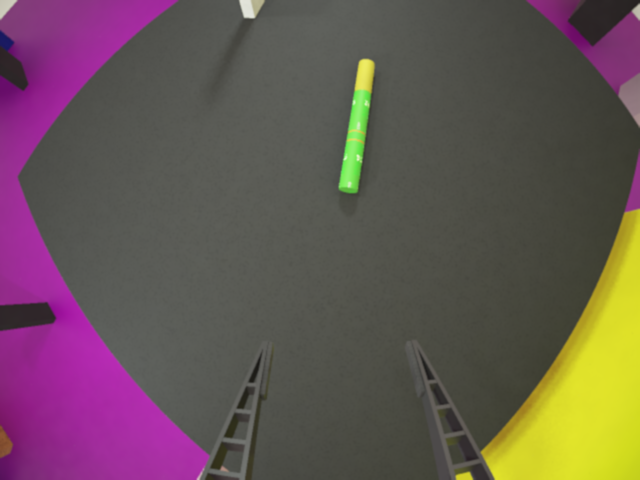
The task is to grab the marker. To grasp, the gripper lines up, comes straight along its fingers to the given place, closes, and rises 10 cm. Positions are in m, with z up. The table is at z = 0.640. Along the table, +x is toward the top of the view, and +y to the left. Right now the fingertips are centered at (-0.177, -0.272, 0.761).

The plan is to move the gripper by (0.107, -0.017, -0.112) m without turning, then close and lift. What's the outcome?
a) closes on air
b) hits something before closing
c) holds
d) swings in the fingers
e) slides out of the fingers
c

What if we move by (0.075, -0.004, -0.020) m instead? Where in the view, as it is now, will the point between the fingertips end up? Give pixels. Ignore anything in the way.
(345, 192)

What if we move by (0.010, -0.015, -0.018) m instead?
(366, 317)

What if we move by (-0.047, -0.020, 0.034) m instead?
(394, 474)

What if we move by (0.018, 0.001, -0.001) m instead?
(337, 307)

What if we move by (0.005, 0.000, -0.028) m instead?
(337, 324)

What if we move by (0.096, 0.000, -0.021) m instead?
(336, 156)

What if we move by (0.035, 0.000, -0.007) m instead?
(339, 268)

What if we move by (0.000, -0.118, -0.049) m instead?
(502, 315)
